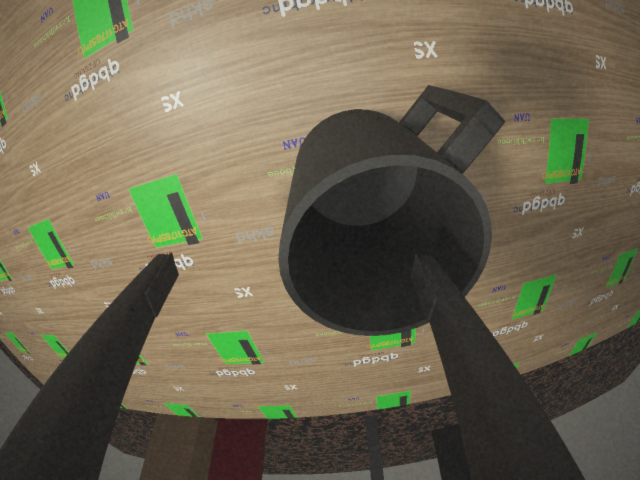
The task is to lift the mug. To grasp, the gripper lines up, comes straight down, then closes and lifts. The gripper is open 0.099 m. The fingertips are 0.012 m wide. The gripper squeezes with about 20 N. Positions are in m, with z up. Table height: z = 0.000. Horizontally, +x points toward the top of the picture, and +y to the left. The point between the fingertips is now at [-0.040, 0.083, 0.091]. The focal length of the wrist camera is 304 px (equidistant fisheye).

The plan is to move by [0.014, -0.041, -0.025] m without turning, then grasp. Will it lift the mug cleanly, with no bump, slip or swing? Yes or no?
Yes
